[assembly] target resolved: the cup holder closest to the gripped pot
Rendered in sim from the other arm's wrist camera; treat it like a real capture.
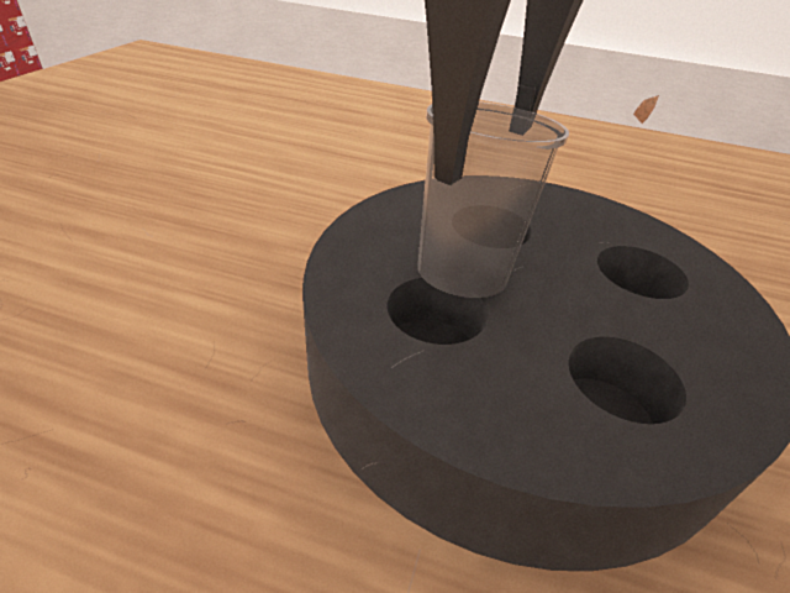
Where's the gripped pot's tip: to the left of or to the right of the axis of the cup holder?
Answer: Right
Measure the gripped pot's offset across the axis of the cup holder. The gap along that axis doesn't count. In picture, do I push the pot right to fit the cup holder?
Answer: No
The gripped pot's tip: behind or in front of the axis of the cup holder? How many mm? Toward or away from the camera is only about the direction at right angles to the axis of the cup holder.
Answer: Behind, 16.0 mm
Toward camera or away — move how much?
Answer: 16.0 mm toward the camera.
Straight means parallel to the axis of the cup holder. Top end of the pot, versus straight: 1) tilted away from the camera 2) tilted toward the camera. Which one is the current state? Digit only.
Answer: 1
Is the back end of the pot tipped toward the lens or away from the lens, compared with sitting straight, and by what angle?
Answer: Away from the lens, 6°
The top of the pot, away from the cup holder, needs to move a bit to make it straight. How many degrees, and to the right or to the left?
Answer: 2° to the left
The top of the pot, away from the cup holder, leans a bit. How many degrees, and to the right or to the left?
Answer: 2° to the right
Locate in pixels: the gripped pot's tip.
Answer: (462, 272)
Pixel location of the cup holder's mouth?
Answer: (437, 308)
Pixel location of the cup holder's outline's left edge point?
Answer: (388, 299)
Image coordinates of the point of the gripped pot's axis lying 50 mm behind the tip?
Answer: (496, 123)
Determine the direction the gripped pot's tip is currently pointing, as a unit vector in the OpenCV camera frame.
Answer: [-0.12, 0.81, 0.57]
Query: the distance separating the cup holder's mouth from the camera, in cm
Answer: 16.1 cm
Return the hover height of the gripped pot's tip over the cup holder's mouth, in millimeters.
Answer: 4.6 mm
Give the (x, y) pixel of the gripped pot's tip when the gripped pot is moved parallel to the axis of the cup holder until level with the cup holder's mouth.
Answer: (460, 282)
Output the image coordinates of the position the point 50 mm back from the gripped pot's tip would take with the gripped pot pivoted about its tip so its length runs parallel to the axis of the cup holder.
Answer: (491, 128)
